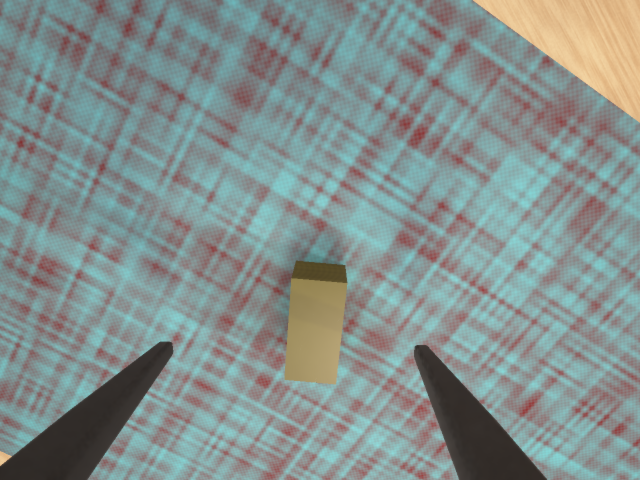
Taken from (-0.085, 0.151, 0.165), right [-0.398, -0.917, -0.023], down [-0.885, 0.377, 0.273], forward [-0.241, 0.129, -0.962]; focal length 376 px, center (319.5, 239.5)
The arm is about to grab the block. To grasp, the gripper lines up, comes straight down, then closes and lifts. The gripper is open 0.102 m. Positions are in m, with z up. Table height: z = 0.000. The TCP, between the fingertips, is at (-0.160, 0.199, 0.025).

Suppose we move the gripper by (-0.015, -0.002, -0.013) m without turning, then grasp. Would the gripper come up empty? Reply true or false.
false

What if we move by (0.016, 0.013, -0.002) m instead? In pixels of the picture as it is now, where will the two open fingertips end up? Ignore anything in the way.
(129, 323) and (370, 326)

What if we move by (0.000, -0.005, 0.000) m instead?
(182, 344) and (424, 347)

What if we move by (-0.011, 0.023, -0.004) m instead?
(145, 379) and (372, 383)

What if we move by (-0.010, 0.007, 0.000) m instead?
(170, 372) and (407, 375)
